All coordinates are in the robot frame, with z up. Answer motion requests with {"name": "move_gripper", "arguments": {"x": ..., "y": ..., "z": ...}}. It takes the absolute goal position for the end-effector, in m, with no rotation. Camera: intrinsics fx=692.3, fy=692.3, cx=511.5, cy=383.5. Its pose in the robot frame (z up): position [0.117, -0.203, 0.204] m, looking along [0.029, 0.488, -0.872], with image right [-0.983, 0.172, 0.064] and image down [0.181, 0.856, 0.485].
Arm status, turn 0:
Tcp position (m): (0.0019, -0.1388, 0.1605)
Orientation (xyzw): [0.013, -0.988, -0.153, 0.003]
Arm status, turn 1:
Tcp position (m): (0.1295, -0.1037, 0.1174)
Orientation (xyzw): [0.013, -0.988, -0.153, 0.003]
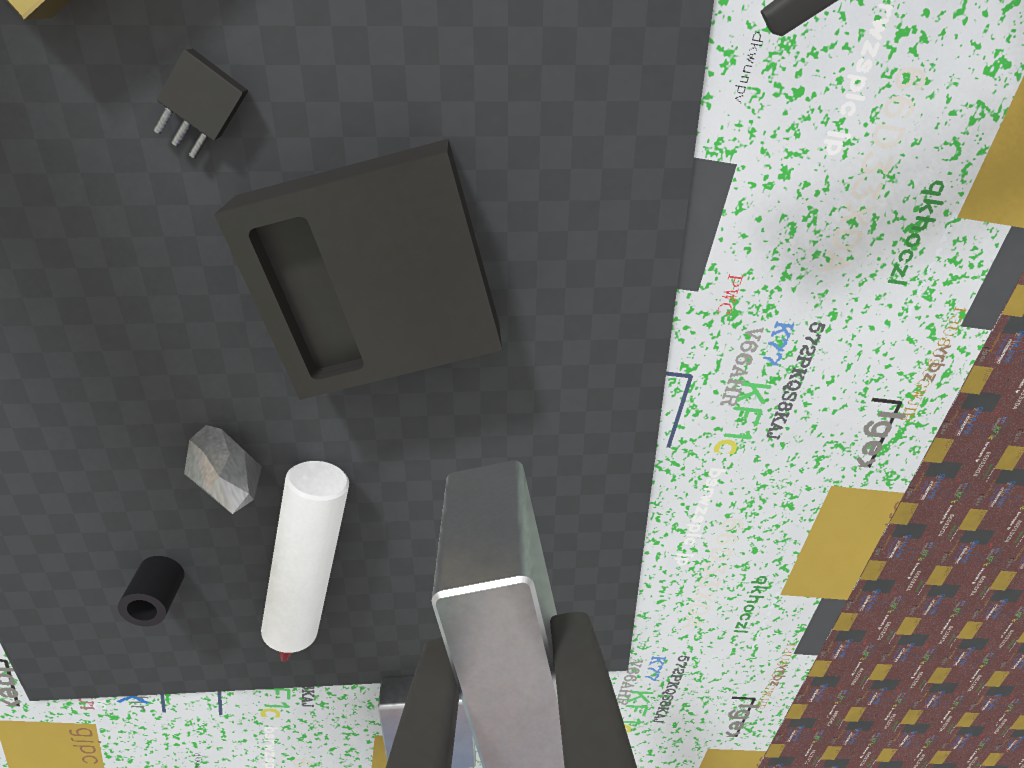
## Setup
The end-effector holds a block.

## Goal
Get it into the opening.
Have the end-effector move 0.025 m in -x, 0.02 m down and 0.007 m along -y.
{"name": "move_gripper", "arguments": {"x": 0.1045, "y": -0.1107, "z": 0.0974}}

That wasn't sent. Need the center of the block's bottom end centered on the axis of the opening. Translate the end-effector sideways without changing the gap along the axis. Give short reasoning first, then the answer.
Now at (0.1295, -0.1037, 0.1174)
Move by (0.0452, -0.0387, 0.0000)
x: 0.1295 + 0.0452 = 0.1747
y: -0.1037 - 0.0387 = -0.1424
z: 0.1174 + 0.0000 = 0.1174
=> {"name": "move_gripper", "arguments": {"x": 0.1747, "y": -0.1424, "z": 0.1174}}
